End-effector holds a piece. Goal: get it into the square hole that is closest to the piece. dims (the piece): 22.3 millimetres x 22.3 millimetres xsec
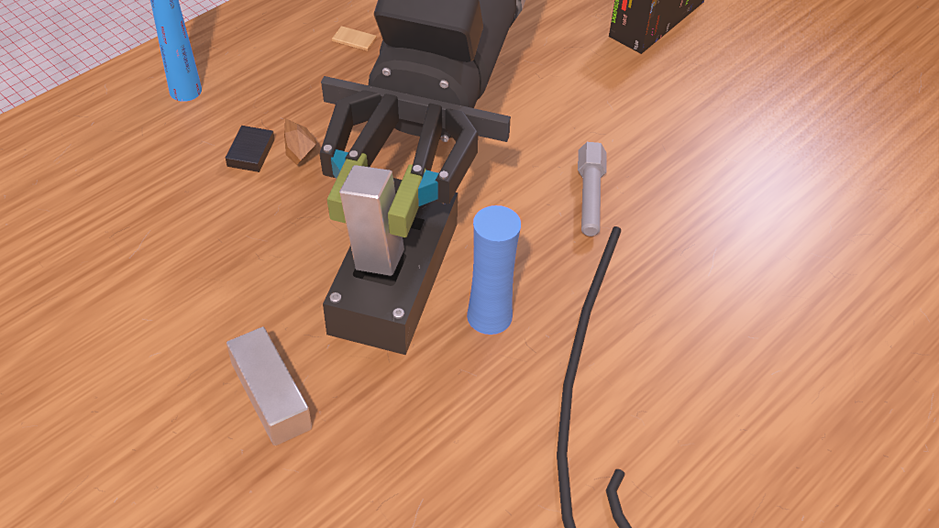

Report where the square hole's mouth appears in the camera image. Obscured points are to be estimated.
(379, 265)
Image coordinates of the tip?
(380, 259)
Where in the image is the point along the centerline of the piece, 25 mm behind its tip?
(374, 228)
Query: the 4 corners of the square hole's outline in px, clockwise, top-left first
(366, 243), (407, 253), (393, 286), (351, 276)
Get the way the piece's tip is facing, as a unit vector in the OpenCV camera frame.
[0.07, 0.69, 0.72]
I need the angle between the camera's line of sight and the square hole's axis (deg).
39
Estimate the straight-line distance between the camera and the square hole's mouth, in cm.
59.0 cm
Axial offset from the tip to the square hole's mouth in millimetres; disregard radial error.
3.0 mm
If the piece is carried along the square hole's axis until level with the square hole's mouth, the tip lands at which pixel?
(380, 263)
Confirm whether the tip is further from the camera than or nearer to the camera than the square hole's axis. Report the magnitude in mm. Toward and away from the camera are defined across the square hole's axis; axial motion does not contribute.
1.4 mm further
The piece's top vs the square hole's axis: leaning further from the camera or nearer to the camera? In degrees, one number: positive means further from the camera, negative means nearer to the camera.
+5
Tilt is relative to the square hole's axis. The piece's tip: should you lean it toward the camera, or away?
away
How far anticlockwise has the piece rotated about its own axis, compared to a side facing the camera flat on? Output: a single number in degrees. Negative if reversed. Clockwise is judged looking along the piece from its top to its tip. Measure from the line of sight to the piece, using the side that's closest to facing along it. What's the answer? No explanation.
-27
